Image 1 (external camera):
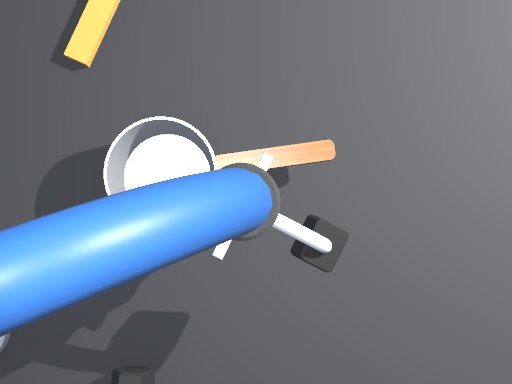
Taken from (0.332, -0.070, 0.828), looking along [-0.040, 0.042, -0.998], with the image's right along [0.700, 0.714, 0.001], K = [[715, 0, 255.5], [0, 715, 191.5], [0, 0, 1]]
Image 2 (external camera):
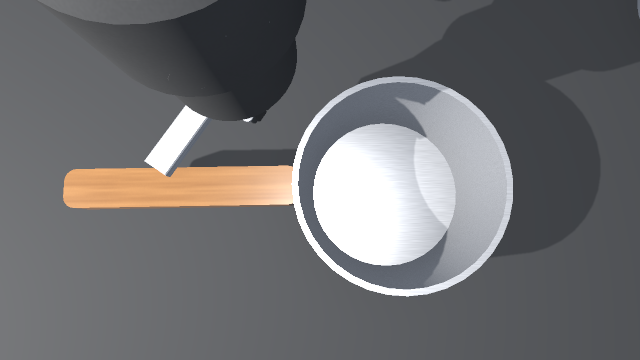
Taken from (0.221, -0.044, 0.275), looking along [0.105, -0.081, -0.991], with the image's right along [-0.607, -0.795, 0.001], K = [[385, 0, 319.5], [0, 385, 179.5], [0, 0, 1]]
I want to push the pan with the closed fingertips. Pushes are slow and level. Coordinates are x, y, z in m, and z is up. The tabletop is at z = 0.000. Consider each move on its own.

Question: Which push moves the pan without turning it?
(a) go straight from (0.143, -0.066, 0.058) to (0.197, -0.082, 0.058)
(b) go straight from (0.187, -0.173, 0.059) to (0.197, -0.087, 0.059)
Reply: (a)

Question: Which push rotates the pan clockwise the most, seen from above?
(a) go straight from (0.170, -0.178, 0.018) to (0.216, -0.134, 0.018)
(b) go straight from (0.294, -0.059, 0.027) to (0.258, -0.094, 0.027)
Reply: (b)
